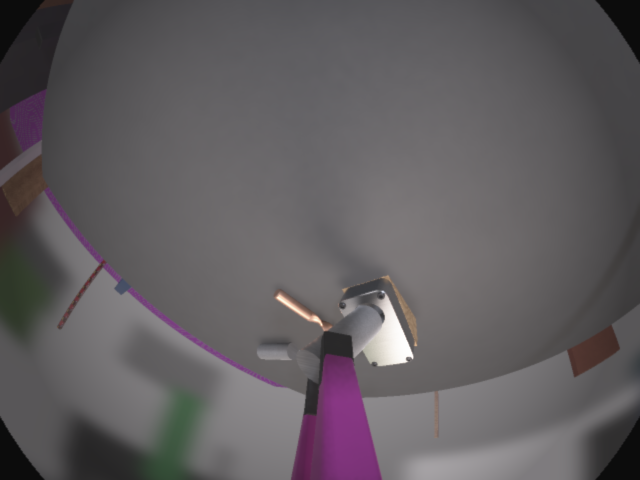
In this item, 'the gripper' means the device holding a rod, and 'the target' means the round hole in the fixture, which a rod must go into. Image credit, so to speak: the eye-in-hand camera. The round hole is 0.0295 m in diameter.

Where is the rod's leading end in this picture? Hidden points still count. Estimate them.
[367, 320]
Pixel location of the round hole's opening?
[369, 316]
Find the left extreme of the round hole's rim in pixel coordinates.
[353, 311]
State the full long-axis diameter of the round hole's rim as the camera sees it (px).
32
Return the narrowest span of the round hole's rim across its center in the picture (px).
25
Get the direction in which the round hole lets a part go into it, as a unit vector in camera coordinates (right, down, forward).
[0.38, -0.33, 0.87]
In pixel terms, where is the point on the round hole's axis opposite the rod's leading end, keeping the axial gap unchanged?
[365, 325]
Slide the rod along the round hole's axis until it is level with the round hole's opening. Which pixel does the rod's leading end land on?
[370, 311]
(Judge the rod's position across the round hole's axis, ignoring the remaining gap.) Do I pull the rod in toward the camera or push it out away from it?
Push it out away from the camera, 6.0 mm.
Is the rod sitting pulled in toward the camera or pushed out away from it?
Pulled in toward the camera, 6.0 mm.
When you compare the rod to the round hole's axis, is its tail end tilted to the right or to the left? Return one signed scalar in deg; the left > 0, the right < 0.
19
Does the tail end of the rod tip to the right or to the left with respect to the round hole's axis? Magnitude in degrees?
19 deg left
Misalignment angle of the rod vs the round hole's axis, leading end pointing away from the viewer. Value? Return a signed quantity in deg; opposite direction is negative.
1
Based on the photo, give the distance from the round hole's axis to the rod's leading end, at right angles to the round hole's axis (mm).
6.0
